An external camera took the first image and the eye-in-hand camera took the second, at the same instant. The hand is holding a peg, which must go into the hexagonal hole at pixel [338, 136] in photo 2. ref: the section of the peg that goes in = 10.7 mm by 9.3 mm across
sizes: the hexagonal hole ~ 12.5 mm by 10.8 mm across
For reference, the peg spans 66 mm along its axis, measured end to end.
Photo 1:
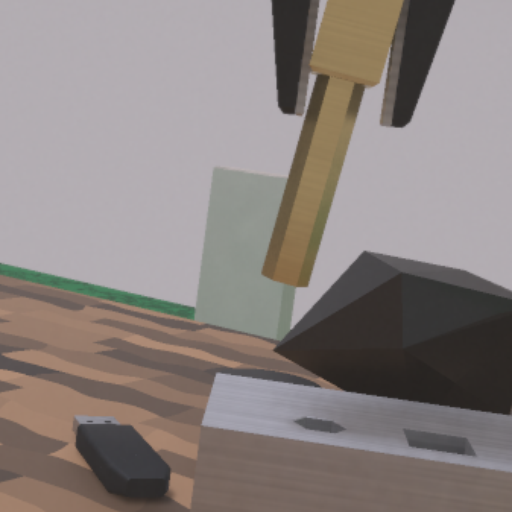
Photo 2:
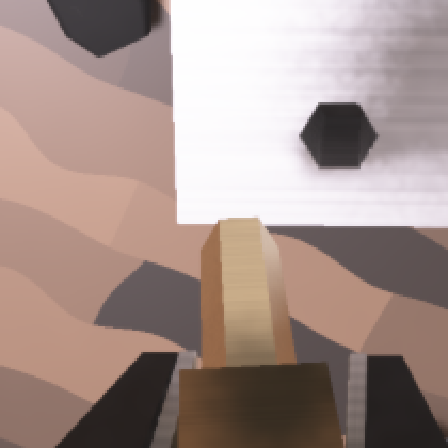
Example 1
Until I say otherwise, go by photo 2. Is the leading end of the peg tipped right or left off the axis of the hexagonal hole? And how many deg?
left, 8 degrees
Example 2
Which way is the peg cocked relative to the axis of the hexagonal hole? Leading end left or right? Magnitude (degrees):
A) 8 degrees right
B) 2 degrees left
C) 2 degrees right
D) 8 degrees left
D
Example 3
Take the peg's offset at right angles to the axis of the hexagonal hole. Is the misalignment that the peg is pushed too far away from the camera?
Yes
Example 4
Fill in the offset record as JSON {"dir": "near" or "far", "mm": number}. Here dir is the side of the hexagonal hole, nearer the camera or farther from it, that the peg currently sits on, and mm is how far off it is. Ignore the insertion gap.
{"dir": "far", "mm": 7}
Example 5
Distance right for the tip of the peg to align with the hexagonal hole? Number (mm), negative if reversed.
12
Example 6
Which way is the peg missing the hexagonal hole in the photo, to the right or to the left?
It's missing it to the left.
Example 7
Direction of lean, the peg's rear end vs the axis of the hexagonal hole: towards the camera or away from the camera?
towards
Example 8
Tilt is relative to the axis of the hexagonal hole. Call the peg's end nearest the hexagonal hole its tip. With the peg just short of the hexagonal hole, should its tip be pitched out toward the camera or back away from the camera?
Out toward the camera
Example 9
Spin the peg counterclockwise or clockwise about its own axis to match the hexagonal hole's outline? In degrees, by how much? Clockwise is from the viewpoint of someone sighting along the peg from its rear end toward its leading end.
0 degrees
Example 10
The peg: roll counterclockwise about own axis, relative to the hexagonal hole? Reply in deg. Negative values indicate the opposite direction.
0
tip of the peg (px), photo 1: [284, 280]
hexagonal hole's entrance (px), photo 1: [320, 424]
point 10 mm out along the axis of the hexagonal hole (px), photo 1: [326, 382]
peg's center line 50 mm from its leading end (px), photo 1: [347, 58]
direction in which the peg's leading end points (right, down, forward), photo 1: [-0.25, 0.96, 0.15]
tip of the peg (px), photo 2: [239, 249]
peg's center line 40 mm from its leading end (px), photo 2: [252, 400]
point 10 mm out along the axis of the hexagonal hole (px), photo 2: [336, 158]
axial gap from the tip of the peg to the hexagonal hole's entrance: 33 mm
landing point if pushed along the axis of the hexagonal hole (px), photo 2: [260, 165]
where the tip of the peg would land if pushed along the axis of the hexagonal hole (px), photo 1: [264, 422]
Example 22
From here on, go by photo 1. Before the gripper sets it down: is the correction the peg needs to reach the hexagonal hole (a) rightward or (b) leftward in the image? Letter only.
a
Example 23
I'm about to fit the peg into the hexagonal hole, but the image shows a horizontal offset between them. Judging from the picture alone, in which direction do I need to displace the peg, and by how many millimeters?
Right, 12 mm.
